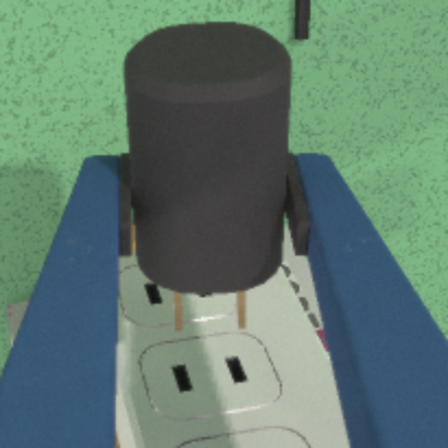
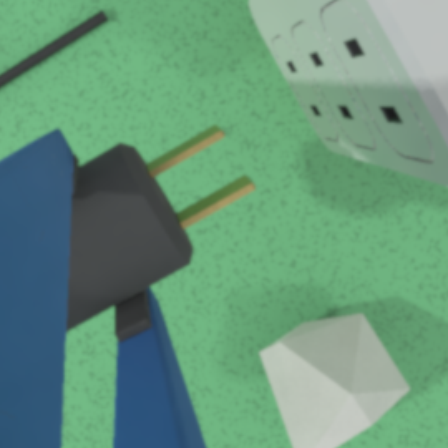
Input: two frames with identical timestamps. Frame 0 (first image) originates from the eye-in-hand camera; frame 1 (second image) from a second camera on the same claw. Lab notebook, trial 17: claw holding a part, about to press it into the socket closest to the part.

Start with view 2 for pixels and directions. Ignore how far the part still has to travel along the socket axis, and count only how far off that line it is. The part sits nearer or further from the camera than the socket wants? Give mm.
Nearer, 7.9 mm.
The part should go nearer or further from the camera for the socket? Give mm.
Further, 7.9 mm.
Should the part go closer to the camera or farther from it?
Farther
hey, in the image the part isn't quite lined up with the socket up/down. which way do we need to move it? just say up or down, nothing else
up
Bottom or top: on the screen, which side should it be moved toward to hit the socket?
top
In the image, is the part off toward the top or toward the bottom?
Bottom
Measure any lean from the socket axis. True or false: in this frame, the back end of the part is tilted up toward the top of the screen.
False
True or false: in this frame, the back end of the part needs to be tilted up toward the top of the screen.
True
